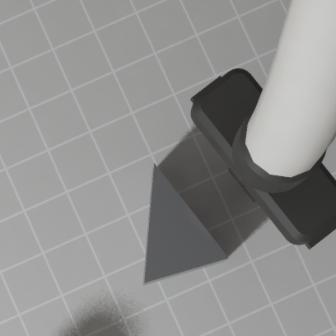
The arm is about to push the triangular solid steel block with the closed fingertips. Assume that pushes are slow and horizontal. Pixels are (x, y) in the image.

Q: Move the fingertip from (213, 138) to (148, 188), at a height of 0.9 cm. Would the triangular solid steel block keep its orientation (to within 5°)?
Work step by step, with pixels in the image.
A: In the image, it goes mostly left.
The center of mass is at (174, 237).
The push's line passes above the center of mass.
Pushing left, above the center of mass, turns it counterclockwise.
Answer: No.
